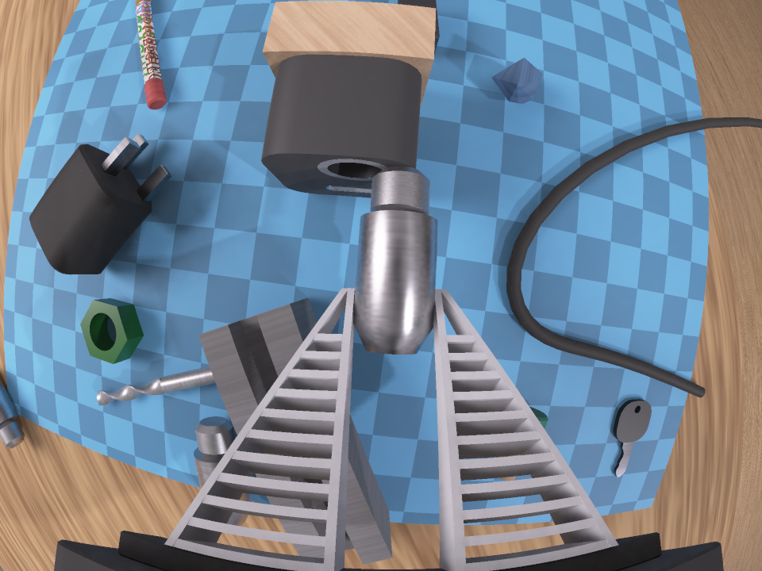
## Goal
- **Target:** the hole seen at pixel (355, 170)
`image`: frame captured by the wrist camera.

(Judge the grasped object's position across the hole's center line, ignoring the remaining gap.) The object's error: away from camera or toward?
Toward the camera.
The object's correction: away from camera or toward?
Away from the camera.
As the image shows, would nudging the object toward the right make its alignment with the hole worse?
Yes
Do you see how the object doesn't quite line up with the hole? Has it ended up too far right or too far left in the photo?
It's ended up too far right.
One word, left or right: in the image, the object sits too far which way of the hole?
right
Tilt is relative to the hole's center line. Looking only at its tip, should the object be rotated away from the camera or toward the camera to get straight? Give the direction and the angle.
Toward the camera, 5°
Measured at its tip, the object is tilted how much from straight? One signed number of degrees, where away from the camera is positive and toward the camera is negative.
+5°
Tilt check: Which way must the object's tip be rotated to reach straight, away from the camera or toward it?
The tip must be rotated 5° toward the camera.
